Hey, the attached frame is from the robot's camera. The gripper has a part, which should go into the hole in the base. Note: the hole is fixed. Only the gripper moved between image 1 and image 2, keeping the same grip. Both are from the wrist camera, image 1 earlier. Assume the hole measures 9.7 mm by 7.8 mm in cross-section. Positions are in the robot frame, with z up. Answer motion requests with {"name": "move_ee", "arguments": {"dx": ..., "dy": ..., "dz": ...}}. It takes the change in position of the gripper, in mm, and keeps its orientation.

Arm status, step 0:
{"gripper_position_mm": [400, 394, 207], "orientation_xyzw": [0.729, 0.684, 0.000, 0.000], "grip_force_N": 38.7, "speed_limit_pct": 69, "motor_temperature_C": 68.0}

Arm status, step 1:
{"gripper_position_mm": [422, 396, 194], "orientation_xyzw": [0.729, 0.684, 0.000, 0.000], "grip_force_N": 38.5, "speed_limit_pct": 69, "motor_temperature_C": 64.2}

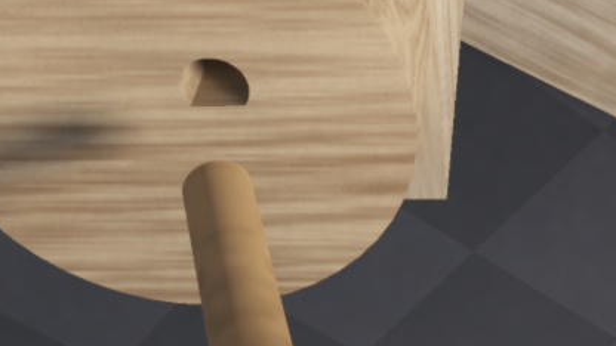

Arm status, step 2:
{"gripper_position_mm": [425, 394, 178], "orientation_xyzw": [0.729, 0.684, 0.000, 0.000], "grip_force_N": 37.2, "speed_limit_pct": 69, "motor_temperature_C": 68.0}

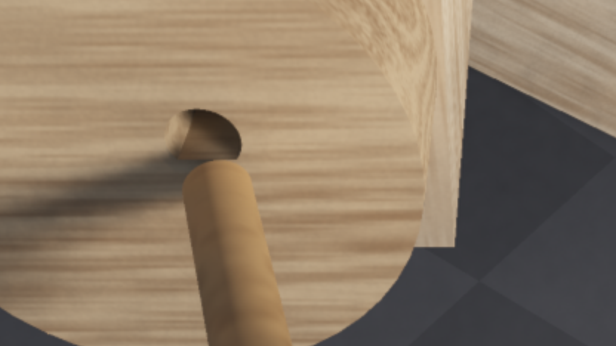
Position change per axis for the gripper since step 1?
[3, -2, -16]
